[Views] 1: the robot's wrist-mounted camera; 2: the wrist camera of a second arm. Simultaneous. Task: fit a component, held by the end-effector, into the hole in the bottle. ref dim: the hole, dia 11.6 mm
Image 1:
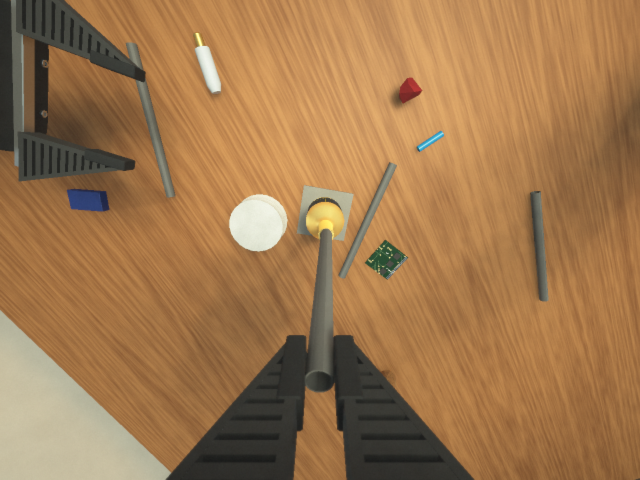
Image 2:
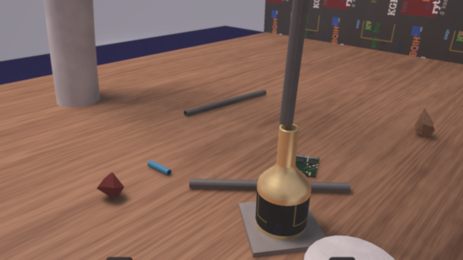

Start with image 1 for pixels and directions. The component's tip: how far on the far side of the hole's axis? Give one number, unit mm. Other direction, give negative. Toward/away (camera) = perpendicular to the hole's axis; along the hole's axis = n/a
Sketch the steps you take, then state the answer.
Image 1: tip at (326, 233), hole at (326, 235)
Image 2: tip at (286, 122), hole at (289, 127)
Let g be the gap along the axis, d the offset away from image 1's camera, and s the offset to the right in image 1
s ≈ 0.3 mm
In image 1 it looks -1.5 mm out along the axis: 0.3 g + 0.95 d = -1.5
In image 2 it looks 3.2 mm out along the axis: 0.91 g + 0.24 d + 0.35 s = 3.2
Solving: g = 4.2 mm, d = -2.9 mm
Answer: -2.9
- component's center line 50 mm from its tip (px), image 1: (325, 255)
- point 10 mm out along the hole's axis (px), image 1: (326, 238)
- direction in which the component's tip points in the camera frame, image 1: [0.04, -0.33, 0.94]
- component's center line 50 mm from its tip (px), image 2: (294, 56)
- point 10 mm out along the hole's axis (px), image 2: (290, 115)
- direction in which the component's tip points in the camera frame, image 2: [-0.04, 0.89, 0.46]
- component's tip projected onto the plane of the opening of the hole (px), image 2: (285, 127)
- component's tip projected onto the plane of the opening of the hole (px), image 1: (326, 232)
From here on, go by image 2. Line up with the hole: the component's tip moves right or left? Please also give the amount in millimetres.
right, 2.6 mm
